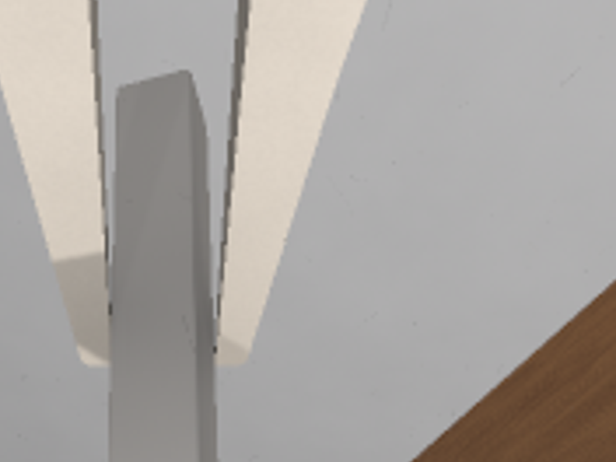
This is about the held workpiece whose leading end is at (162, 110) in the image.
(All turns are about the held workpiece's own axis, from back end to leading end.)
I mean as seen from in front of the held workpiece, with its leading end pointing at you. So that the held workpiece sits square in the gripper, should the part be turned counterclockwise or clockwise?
Counterclockwise
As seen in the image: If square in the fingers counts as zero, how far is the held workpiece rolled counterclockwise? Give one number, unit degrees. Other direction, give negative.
+16
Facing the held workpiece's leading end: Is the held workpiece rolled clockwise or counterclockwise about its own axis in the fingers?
Clockwise
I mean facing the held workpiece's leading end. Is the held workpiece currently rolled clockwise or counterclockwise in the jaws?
Clockwise
